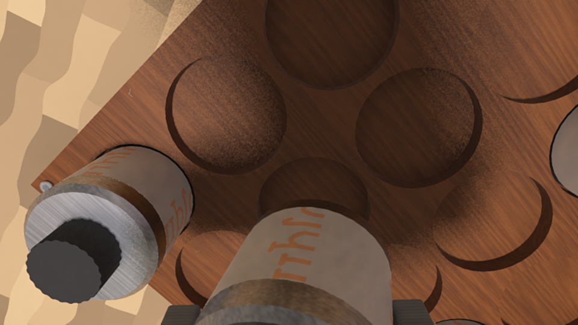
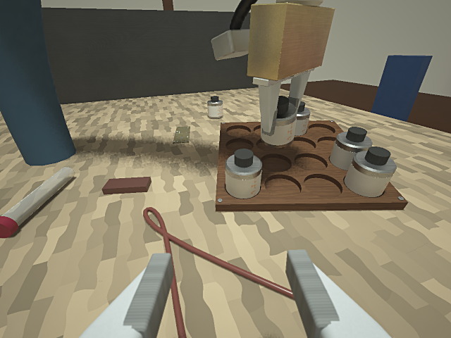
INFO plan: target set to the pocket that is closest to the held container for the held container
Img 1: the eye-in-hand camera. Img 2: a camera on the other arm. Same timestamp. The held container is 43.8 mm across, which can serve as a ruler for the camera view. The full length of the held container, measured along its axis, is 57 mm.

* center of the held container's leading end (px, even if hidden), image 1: [316, 259]
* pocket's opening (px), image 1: [313, 210]
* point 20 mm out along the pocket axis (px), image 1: [313, 236]
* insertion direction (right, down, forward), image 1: [0.05, -0.35, 0.94]
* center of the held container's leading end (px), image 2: [277, 138]
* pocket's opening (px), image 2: [275, 162]
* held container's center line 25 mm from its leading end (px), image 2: [278, 123]
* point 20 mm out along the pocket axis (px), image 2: [277, 150]
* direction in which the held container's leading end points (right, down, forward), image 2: [0.12, 0.68, 0.72]
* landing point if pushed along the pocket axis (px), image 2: [273, 161]
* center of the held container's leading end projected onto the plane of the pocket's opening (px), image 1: [315, 203]

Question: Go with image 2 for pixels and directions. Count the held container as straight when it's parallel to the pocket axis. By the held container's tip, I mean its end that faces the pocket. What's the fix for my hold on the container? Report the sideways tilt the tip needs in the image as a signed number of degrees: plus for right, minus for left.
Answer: -3.2°

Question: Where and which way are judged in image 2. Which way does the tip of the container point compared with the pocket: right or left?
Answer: Right

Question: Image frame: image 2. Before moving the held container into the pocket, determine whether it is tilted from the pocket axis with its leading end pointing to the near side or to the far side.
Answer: far side

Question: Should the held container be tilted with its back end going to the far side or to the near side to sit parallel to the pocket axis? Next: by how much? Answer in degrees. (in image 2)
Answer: 10.0° to the far side

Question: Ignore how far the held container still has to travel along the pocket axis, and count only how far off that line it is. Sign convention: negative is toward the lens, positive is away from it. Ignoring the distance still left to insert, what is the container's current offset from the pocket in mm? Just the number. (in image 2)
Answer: 2.0

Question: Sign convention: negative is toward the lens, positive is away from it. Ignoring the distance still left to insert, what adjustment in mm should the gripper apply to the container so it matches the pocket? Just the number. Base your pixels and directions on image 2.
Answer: -2.0
